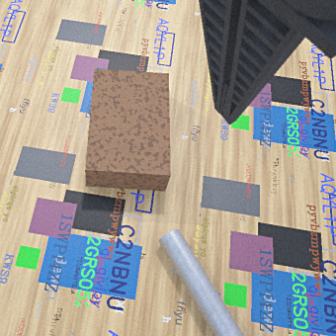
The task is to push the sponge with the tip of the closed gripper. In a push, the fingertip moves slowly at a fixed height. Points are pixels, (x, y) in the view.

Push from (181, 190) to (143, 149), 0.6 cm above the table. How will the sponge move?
It slides, and turns clockwise by about 20° (seen from above).
